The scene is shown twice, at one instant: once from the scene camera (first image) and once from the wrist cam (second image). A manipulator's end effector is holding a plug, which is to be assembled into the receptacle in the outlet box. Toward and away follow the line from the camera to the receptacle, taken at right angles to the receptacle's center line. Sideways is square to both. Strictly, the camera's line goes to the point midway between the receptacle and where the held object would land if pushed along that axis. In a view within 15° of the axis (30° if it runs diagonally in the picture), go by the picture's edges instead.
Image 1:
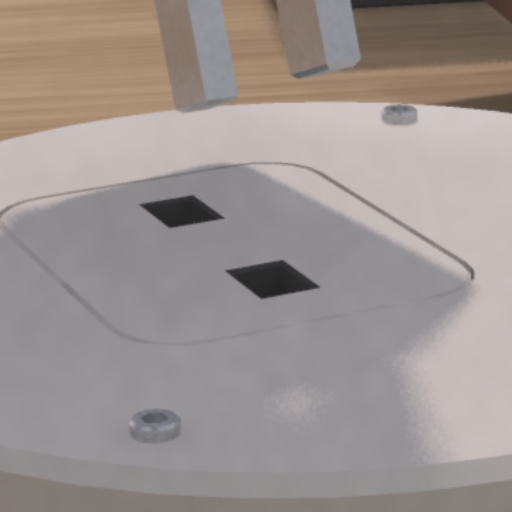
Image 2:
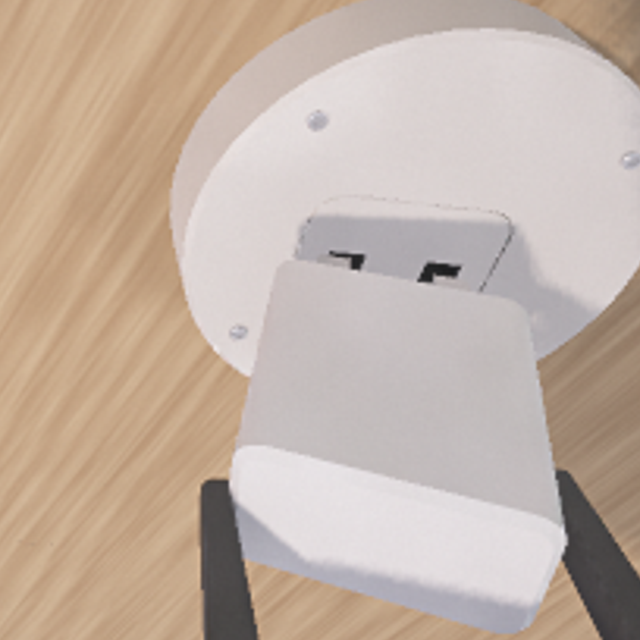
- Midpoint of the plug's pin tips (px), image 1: (264, 90)
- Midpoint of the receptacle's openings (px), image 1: (224, 243)
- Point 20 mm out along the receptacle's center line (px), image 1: (217, 41)
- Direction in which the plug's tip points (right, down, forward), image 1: [0.19, 0.97, 0.12]
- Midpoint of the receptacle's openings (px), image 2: (391, 269)
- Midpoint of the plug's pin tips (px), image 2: (390, 273)
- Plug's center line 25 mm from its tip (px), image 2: (386, 357)
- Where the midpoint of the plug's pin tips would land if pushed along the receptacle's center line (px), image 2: (370, 235)
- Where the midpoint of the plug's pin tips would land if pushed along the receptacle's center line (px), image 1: (267, 206)
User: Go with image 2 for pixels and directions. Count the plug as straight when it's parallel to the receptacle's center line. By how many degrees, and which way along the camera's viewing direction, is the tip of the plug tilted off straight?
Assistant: 14° away from the camera
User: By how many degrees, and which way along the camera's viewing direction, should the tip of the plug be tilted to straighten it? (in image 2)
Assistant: 14° toward the camera
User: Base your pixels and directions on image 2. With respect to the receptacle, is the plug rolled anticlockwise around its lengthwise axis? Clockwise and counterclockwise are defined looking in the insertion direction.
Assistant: Yes
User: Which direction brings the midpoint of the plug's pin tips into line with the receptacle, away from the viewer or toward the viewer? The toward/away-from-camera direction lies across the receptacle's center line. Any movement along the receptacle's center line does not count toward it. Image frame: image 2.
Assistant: Away
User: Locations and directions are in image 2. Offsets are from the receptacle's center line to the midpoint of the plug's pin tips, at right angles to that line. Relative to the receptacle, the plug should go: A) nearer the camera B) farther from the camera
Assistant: B
